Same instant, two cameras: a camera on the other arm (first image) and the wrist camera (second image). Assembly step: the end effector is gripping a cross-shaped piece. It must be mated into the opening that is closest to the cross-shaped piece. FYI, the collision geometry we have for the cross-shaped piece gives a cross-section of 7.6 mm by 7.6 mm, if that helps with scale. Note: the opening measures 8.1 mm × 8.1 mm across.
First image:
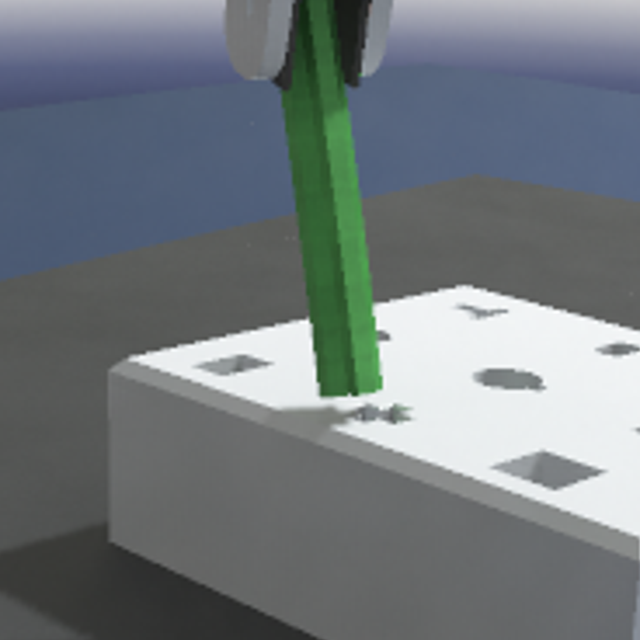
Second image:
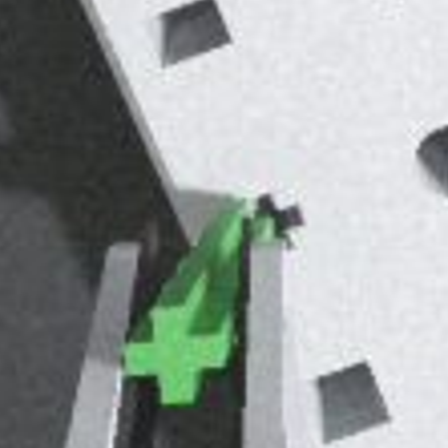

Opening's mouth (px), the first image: (378, 412)
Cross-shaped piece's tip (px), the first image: (351, 394)
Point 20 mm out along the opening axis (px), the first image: (383, 251)
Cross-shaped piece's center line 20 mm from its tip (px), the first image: (331, 229)
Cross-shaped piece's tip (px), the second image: (241, 229)
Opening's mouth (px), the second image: (270, 226)
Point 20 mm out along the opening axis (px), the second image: (266, 297)
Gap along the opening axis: 0.002 m
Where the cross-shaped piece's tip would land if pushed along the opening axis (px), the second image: (242, 221)
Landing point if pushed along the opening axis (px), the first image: (350, 413)

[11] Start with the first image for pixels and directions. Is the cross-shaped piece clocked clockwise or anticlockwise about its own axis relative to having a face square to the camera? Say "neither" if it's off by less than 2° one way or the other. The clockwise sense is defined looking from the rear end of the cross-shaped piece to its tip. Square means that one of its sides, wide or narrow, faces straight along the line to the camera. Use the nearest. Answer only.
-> Anticlockwise

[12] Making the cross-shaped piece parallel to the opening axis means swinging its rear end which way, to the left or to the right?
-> Right

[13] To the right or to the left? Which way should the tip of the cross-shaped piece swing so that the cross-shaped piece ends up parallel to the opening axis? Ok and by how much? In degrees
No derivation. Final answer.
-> 9° left

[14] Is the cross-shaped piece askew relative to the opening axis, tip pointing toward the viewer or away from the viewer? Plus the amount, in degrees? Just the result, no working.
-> 12° toward

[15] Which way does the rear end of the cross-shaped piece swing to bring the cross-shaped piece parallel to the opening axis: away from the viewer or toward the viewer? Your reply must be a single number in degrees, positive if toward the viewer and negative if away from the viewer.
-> +12

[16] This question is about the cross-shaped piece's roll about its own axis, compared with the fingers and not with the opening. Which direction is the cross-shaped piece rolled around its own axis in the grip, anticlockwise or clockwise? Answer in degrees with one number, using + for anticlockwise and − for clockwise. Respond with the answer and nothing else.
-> +4

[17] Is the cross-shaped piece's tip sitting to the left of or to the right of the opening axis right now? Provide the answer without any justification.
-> Left

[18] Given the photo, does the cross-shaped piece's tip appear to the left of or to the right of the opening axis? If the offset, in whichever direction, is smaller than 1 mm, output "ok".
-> Left

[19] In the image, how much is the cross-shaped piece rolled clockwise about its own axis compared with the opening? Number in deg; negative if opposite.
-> +14

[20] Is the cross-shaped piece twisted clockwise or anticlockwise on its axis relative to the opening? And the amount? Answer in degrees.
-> 14° clockwise

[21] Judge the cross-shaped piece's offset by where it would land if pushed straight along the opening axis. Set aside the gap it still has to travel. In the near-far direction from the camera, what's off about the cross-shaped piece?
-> It's too near the camera.

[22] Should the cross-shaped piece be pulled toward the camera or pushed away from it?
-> pushed
